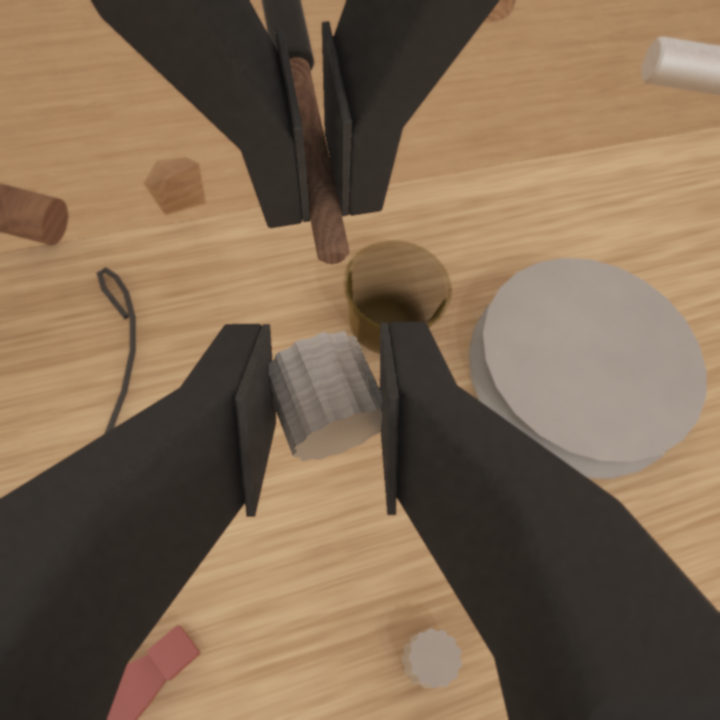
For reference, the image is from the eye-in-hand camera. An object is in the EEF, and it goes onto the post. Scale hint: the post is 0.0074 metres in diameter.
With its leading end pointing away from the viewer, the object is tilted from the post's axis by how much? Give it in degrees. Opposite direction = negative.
4
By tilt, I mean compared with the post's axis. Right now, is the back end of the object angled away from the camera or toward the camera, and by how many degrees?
Toward the camera, 4 degrees
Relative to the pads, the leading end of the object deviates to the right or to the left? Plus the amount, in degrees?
22° left
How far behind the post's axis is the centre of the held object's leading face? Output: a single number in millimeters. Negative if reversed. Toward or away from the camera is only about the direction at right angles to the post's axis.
1.5
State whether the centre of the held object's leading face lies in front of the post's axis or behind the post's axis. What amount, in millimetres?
1.5 mm behind
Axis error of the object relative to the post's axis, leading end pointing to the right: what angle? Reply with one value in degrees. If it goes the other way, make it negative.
-11
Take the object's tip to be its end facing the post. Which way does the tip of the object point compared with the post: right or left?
Left
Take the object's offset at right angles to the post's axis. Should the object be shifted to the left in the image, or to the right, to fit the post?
It should be shifted to the right.
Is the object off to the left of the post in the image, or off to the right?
It's off to the left.
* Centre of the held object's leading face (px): [310, 360]
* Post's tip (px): [334, 258]
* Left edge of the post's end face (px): [323, 260]
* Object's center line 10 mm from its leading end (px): [327, 400]
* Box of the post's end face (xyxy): [323, 252, 345, 264]
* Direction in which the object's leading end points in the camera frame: [-0.38, -0.84, 0.40]
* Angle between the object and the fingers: 46°
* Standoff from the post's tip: 22.3 mm
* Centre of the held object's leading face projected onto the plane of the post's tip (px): [294, 269]
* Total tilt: 12°
